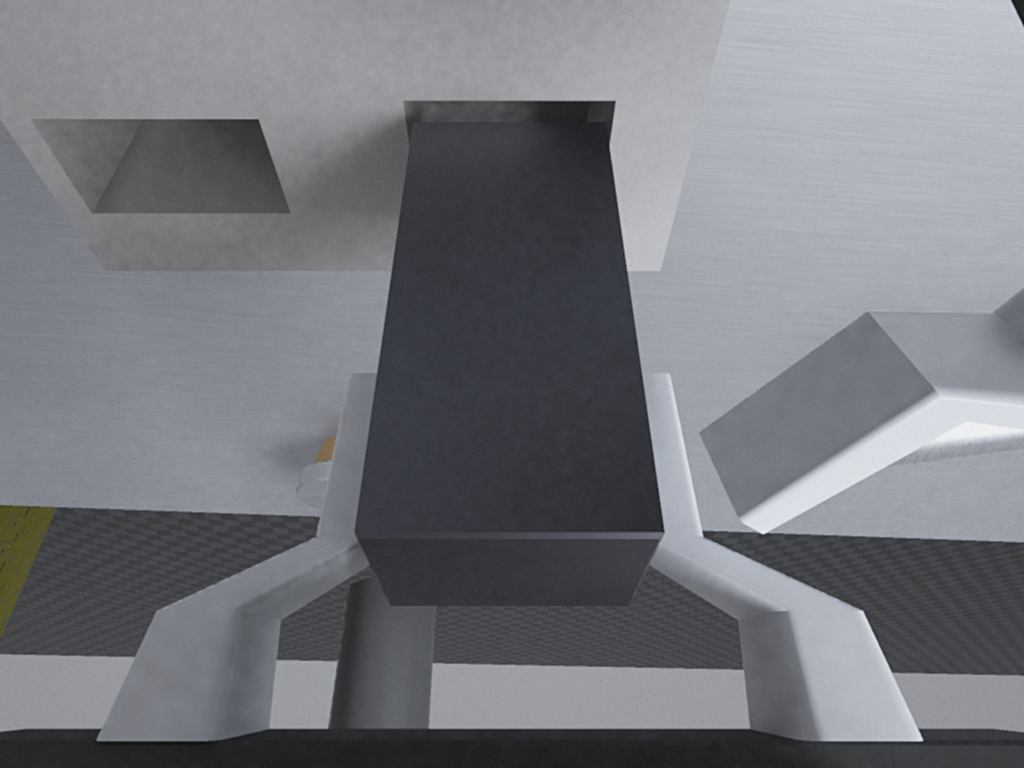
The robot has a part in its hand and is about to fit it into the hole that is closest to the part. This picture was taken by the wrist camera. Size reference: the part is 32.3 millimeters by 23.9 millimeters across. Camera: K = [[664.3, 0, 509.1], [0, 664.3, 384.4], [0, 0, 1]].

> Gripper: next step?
It's lined up and straight, so guide it straight in.
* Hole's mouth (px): (509, 169)
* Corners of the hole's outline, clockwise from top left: (402, 100), (616, 100), (598, 226), (420, 226)
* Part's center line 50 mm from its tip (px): (509, 408)
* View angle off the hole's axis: 37°
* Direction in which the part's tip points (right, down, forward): [0.00, -0.82, 0.58]
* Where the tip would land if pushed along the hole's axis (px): (509, 167)
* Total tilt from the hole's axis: 0°
